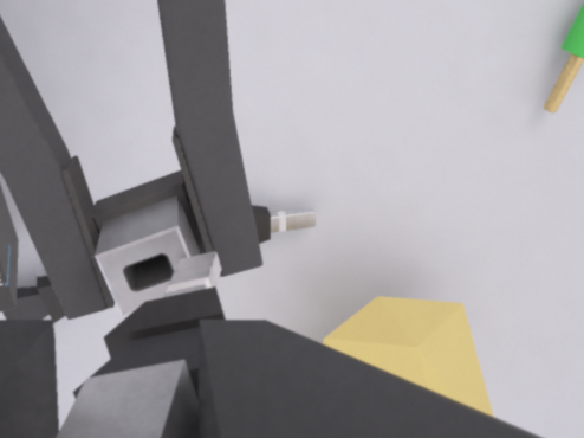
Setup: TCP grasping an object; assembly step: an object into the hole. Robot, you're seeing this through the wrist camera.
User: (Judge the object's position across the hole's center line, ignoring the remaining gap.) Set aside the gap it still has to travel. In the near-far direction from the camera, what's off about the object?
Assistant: It's too near the camera.
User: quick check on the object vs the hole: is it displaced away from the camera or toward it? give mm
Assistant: toward the camera, 1.5 mm
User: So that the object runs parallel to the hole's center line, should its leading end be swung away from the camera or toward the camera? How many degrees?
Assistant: Away, 1°
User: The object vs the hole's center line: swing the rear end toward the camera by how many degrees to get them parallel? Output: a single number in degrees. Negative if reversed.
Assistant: +1
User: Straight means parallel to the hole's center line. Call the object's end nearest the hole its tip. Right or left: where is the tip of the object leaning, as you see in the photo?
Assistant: right
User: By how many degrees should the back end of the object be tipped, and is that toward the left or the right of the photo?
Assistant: 10°, toward the right.
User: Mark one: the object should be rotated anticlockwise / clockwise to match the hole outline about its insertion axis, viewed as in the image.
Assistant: anticlockwise
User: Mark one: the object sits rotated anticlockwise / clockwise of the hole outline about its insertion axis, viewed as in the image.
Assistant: clockwise
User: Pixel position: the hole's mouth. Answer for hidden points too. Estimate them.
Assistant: (149, 272)
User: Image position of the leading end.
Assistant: (200, 264)
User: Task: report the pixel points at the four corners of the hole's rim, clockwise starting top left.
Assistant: (123, 268), (165, 253), (174, 276), (133, 291)
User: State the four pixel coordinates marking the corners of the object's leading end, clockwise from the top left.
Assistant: (178, 258), (216, 250), (222, 269), (184, 278)
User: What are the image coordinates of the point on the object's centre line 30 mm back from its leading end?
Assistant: (161, 375)
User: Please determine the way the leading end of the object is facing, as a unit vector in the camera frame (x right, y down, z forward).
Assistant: [0.17, -0.30, 0.94]
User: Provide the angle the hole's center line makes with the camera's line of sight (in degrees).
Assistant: 22°
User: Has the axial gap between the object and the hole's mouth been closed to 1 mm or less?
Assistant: Yes
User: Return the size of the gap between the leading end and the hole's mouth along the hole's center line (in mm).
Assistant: 0.6 mm
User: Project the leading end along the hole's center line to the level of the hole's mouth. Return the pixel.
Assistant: (200, 262)
